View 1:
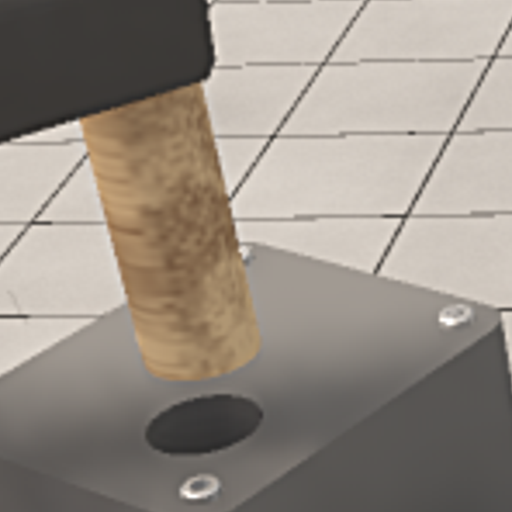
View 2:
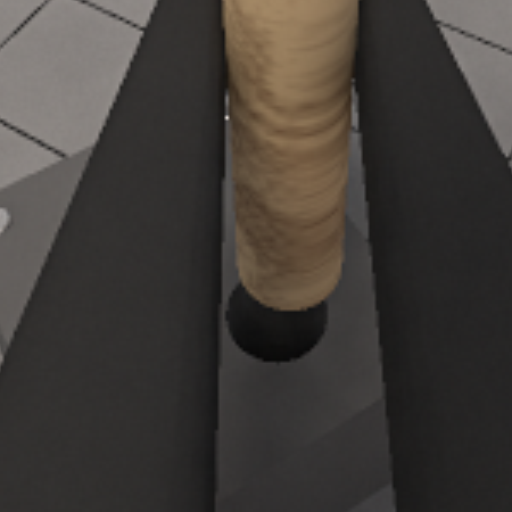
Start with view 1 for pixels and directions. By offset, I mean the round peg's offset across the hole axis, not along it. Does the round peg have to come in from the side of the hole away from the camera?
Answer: No

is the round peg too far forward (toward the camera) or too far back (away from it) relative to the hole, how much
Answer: too far forward, 1.6 mm

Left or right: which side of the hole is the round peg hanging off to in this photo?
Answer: right
